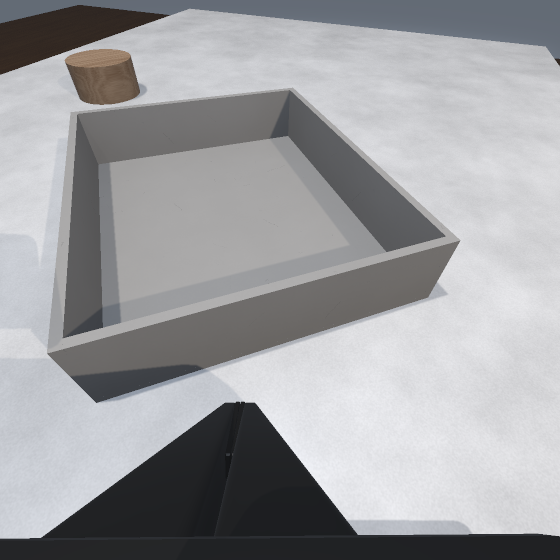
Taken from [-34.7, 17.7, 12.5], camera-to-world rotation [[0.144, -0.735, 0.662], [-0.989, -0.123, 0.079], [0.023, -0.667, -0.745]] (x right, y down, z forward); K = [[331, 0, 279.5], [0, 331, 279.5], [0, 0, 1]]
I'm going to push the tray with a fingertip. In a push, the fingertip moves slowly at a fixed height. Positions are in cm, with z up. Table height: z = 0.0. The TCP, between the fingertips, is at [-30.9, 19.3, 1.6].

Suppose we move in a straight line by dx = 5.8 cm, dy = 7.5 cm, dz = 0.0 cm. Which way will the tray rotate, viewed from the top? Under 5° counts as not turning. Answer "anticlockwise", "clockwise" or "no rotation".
clockwise

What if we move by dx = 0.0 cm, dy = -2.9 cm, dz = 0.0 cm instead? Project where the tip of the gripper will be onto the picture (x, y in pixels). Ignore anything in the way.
[329, 425]

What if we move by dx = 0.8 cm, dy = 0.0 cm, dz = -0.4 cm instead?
[246, 393]

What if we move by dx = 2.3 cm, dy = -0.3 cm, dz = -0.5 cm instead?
[263, 356]
